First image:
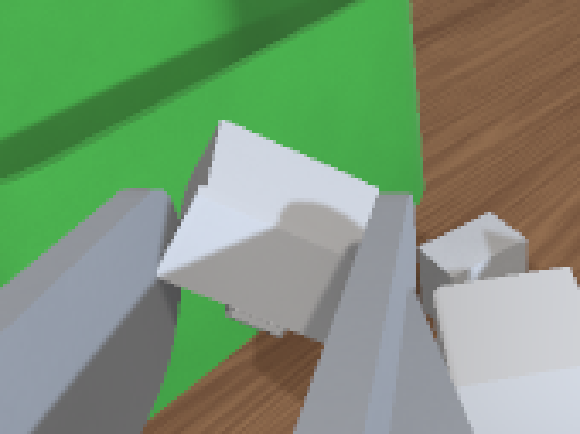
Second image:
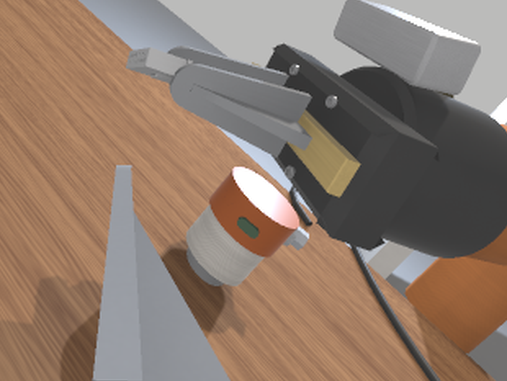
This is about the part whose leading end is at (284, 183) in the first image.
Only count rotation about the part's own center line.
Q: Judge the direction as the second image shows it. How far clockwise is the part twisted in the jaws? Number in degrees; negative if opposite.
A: -28

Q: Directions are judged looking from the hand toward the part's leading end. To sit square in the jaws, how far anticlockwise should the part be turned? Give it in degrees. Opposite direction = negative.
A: +28

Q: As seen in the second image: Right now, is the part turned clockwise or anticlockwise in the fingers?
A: Anticlockwise
